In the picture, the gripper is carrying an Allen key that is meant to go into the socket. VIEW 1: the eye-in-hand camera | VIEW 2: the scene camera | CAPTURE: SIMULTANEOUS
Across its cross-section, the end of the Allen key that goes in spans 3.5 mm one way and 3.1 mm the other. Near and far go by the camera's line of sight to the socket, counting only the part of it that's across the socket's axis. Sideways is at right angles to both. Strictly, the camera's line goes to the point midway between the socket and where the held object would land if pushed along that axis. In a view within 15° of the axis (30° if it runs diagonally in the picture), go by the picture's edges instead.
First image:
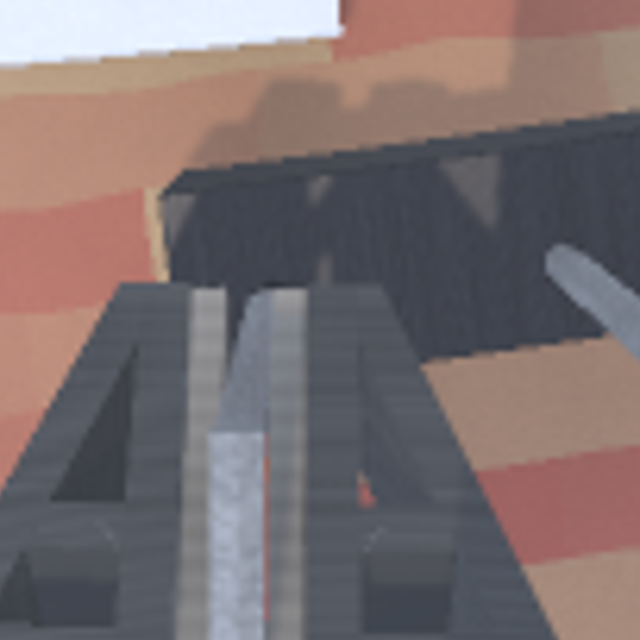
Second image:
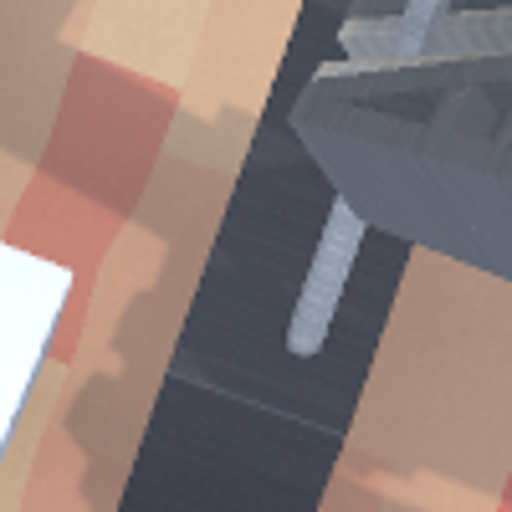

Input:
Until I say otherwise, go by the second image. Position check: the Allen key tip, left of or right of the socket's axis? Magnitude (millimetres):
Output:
0 mm
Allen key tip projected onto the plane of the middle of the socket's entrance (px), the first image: (265, 307)

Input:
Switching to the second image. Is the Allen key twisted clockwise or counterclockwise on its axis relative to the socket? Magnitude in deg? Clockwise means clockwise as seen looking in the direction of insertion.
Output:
Can't tell exactly from this view: somewhere between 35.0 deg clockwise and 4.0 deg counterclockwise. I'd look again from closer, or from another side.
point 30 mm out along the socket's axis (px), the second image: (362, 178)
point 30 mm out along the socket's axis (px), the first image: (266, 351)
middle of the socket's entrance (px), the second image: (301, 336)
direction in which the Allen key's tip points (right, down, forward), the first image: [0.01, 0.13, 0.99]
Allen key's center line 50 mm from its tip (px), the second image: (403, 71)
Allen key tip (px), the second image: (302, 343)
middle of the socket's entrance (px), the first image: (274, 303)
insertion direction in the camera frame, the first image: [0.01, 0.12, 0.99]
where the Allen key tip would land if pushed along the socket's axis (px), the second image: (302, 344)
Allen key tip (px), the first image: (265, 307)

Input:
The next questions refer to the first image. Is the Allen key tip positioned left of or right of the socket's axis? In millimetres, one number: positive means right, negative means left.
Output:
-1
